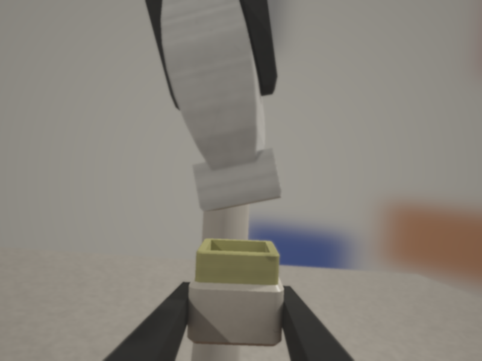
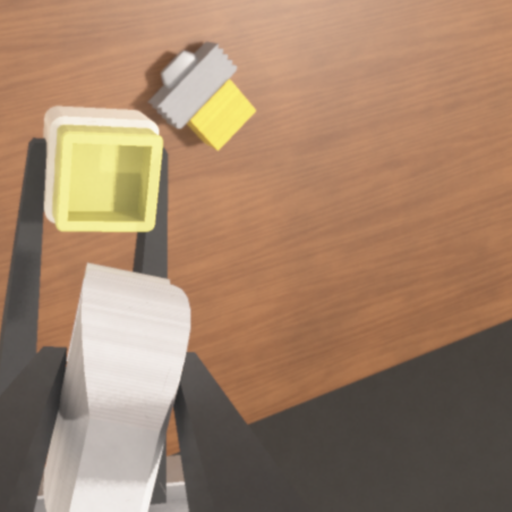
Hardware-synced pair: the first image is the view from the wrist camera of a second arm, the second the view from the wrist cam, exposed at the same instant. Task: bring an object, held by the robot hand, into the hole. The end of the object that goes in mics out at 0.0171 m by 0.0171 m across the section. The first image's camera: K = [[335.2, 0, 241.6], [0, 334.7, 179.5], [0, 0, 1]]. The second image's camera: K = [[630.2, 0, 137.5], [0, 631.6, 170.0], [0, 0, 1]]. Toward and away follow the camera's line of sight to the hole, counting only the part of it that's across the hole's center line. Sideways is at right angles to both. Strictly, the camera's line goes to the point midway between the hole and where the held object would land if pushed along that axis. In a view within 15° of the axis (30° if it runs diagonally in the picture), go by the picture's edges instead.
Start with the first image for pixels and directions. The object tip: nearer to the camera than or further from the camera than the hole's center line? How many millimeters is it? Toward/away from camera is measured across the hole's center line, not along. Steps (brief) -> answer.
The first image: leading end at (245, 203), hole at (238, 245)
The second image: leading end at (120, 308), hole at (109, 183)
Let g be the gap along the axis, d the offset away from the first image's camera, and s the offset to the right in the first image
s ≈ 1.6 mm
In the first image it looks 9.5 mm out along the axis: 0.98 g + 0.18 d = 9.5
In the second image it looks 22.8 mm out along the axis: 0.34 g - 0.75 d + 0.56 s = 22.8
Solving: g = 13.9 mm, d = -22.9 mm
=> 22.9 mm nearer

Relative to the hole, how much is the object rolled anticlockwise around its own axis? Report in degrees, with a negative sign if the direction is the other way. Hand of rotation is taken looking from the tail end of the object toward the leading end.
-7

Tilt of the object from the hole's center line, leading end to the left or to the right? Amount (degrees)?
13 degrees right

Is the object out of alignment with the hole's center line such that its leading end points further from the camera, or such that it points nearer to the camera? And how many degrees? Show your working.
If it were straight, the object would be seen about 87° from end-on
It's seen about 91° from end-on
Its tail end leans 91 - 87 = 4° further from the camera, so its leading end points nearer to the camera
=> 4 degrees nearer

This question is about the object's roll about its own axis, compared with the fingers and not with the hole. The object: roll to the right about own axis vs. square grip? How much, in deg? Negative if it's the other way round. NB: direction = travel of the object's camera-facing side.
-9
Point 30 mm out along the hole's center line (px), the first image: (242, 144)
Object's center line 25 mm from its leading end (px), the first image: (225, 99)
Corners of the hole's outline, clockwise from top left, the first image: (211, 239), (265, 241), (270, 252), (205, 250)
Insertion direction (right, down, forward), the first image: [-0.04, 1.00, -0.01]
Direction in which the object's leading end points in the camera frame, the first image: [0.19, 0.98, -0.09]
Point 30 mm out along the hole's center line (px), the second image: (142, 233)
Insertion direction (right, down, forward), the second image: [-0.23, -0.27, 0.94]
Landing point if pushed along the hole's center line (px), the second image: (107, 279)
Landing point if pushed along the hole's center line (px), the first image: (243, 264)
